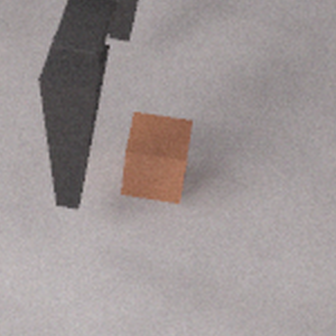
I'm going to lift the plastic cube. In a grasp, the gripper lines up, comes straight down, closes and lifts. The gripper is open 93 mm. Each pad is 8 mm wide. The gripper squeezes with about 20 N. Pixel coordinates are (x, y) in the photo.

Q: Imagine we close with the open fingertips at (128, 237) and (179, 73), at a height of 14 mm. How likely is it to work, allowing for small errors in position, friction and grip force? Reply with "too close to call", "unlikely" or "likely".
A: likely
